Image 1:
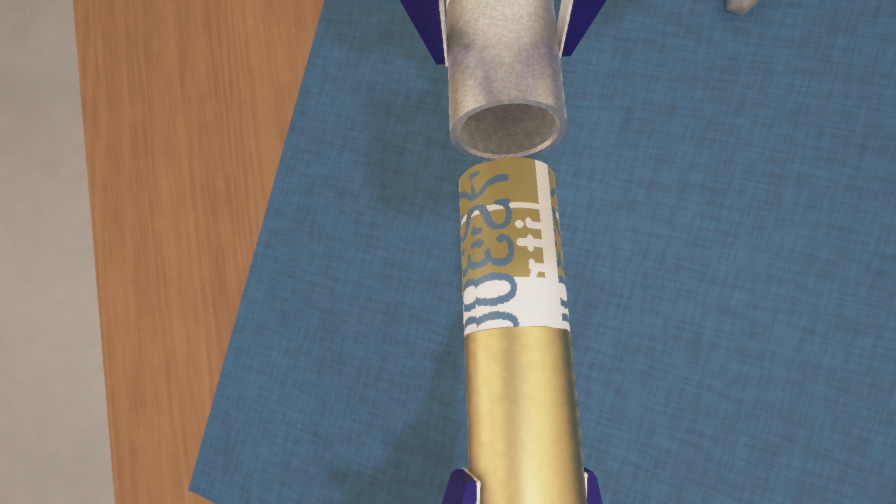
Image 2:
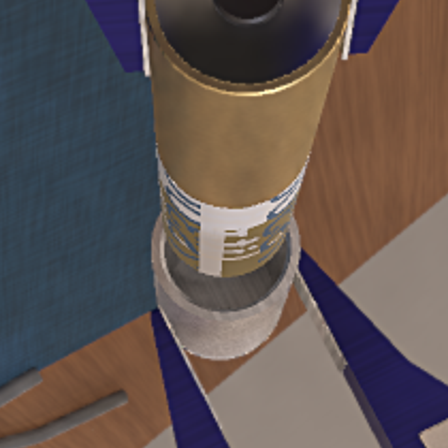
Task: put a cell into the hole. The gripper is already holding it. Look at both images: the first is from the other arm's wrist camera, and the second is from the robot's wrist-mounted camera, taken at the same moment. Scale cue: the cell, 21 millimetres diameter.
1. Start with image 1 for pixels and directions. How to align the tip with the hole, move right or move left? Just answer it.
Right
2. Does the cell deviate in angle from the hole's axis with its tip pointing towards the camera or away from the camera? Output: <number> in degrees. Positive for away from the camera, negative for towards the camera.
0
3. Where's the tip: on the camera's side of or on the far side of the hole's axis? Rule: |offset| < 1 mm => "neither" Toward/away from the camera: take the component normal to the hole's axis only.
Far side
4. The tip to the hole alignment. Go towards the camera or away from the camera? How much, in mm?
2.2 mm towards
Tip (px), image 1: (506, 179)
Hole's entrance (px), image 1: (508, 133)
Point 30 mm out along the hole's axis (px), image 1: (516, 262)
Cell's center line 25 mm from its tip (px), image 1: (513, 288)
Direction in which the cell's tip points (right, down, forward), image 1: [-0.02, -0.95, 0.31]
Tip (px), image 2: (225, 215)
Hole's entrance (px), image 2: (225, 247)
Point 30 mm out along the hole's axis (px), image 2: (231, 188)
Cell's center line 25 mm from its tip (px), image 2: (231, 158)
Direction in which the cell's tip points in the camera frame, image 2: [0.06, 0.07, 1.00]
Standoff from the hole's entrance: 10.0 mm
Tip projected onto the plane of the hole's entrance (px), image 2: (223, 233)
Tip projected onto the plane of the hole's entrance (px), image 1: (503, 139)
